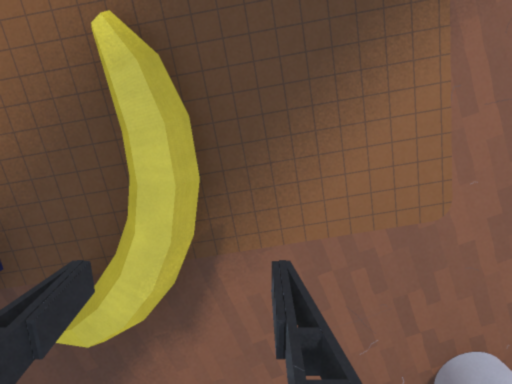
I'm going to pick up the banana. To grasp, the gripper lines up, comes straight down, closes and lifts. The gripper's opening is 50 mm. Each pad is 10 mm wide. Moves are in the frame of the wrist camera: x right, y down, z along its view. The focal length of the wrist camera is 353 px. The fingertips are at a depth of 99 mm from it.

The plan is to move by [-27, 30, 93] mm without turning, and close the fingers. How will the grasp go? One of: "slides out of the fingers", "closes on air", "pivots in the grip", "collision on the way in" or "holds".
collision on the way in
